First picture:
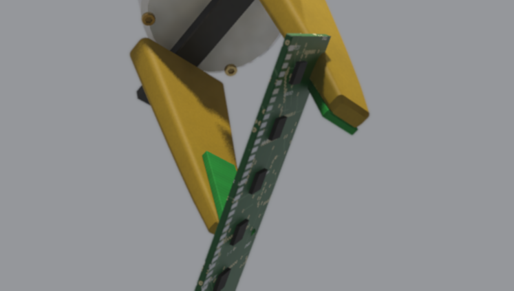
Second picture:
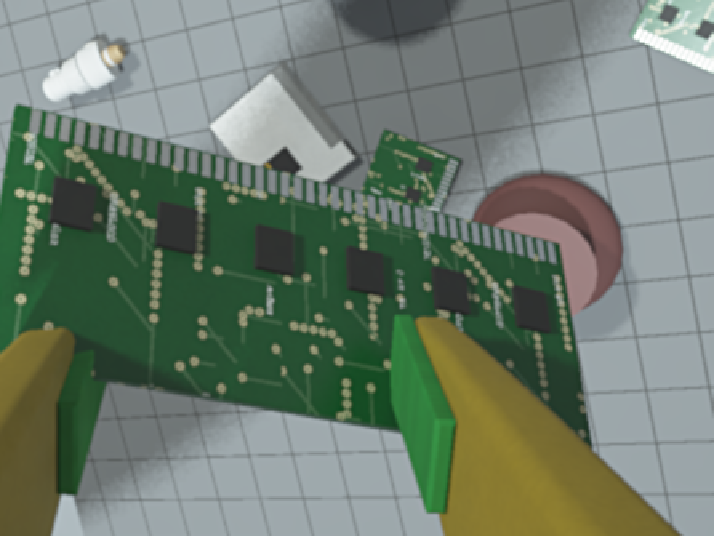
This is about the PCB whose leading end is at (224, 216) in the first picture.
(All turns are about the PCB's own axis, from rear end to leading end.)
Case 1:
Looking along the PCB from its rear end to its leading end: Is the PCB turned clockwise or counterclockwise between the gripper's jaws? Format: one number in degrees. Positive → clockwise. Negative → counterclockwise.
23
